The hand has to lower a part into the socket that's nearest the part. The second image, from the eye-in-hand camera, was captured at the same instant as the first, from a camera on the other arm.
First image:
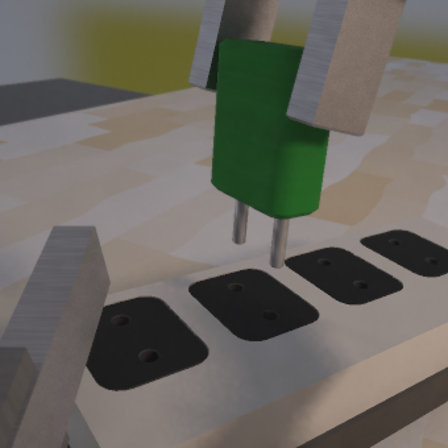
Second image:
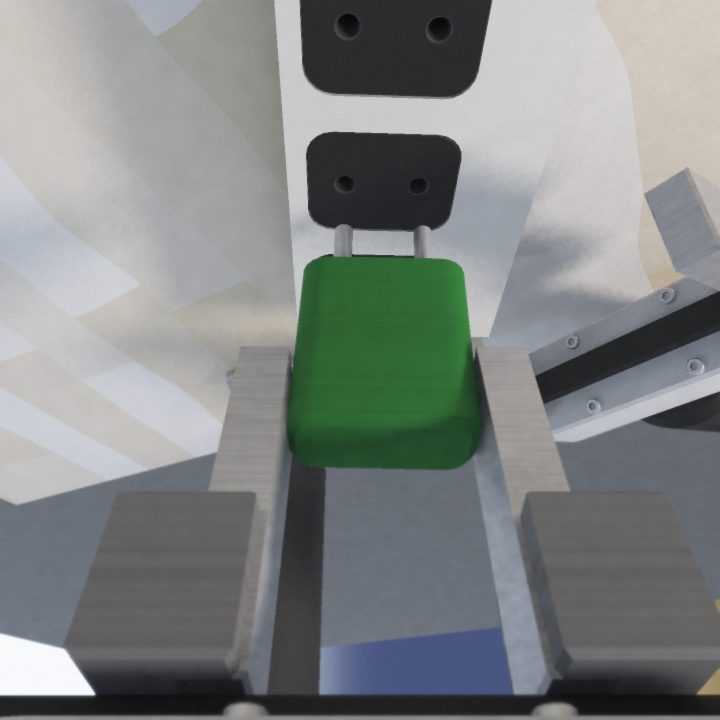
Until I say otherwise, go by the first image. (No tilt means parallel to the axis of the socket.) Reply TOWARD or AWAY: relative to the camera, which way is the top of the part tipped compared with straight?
AWAY
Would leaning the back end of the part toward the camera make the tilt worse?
No
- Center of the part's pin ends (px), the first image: (256, 253)
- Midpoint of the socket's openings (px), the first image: (252, 300)
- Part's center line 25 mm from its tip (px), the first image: (264, 175)
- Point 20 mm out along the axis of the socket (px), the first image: (257, 244)
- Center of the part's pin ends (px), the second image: (383, 230)
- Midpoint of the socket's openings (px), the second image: (381, 185)
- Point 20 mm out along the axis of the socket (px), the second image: (383, 239)
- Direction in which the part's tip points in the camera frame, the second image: [0.02, -0.79, 0.61]
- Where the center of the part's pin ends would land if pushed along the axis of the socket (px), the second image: (381, 185)
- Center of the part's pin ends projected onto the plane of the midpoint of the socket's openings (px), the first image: (252, 300)
